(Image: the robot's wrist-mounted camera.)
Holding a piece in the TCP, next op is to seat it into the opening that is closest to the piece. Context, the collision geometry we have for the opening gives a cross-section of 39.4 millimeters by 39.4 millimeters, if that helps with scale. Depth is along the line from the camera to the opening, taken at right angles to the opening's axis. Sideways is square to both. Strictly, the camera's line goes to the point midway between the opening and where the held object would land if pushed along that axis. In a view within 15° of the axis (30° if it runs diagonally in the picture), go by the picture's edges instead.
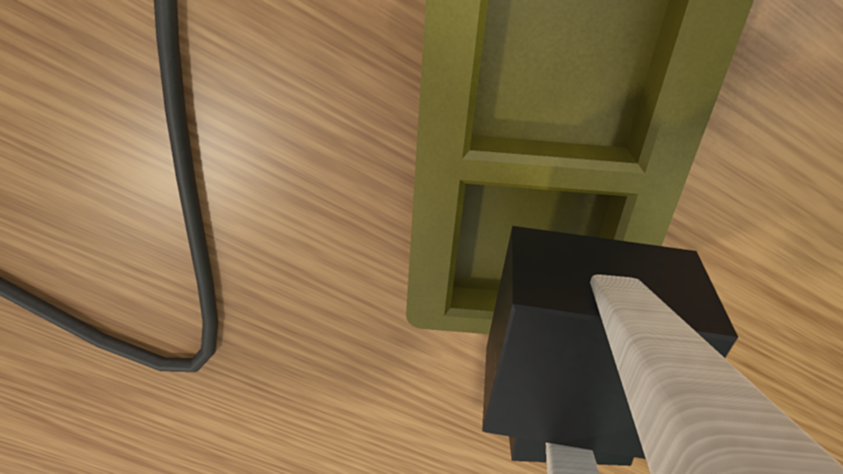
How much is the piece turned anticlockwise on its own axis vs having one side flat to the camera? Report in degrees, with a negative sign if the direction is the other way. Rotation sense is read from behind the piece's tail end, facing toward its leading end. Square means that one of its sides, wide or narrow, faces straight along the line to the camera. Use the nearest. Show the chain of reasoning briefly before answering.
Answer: Across its leading end, its midline runs from (500, 290) to (661, 314)
Square to the camera, that would run from (501, 311) to (665, 292)
So it's rolled about 20° clockwise
=> -20
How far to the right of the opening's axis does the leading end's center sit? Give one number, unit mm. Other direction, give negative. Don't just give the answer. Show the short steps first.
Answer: Leading end at (580, 302), opening at (532, 260)
Gap along the axis ≈ 16.6 mm
Pushed straight in, it lands at (566, 261)
Its miss has a component of 31.8 px to the right
Scale that way ≈ 3.93 px/mm
Offset = 31.8 / 3.93 = 8.1 mm
=> 8.1
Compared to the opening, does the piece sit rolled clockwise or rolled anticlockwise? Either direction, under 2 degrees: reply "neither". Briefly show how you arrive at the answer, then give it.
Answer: Across its leading end, its midline runs from (500, 290) to (661, 314)
Matched to the opening, that would run from (500, 291) to (661, 313)
So it's rolled about 1° clockwise
=> neither
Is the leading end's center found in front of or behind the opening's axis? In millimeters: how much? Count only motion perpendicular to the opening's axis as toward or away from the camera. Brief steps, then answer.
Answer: Leading end at (580, 302), opening at (532, 260)
Gap along the axis ≈ 16.6 mm
Pushed straight in, it lands at (566, 261)
Its miss has a component of 10.1 px away from the viewer
Scale that way ≈ 3.11 px/mm
Offset = 10.1 / 3.11 = 3.2 mm
=> Behind, 3.2 mm
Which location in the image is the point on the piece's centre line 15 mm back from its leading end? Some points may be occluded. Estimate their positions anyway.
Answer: (587, 351)
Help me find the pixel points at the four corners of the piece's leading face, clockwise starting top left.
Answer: (514, 226), (691, 250), (635, 367), (489, 344)
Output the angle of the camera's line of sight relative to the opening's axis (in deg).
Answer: 36 degrees
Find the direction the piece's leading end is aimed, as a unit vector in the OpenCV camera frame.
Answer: [0.14, -0.58, 0.80]
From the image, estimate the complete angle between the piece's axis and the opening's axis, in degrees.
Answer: 6 degrees
